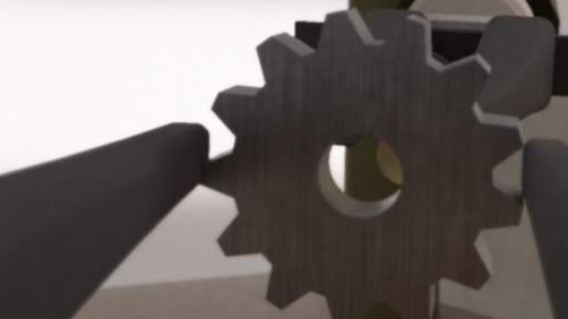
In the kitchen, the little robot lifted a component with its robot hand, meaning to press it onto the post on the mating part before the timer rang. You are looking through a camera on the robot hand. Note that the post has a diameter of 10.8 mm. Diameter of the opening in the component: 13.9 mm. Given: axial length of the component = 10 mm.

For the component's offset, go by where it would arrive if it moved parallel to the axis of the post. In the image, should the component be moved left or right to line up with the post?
Right
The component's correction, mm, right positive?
6.2 mm
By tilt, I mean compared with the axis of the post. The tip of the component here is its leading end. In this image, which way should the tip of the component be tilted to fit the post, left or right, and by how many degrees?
Left, 4 degrees
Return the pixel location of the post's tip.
(406,155)
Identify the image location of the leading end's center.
(369,163)
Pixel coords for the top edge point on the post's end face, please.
(406,126)
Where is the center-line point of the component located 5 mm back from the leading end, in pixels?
(364,169)
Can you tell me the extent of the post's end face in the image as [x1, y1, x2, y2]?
[376, 126, 436, 184]
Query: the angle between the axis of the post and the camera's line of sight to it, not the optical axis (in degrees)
14°
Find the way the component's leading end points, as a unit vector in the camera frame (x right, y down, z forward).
[0.09, -0.13, 0.99]
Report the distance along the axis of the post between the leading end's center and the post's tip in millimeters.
Hard to tell when looking along the axis: roughly 0 to 7 mm. A side view would settle it.
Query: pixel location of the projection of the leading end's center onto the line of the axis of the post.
(405,162)
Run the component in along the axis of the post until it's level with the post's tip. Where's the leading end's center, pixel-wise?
(372,156)
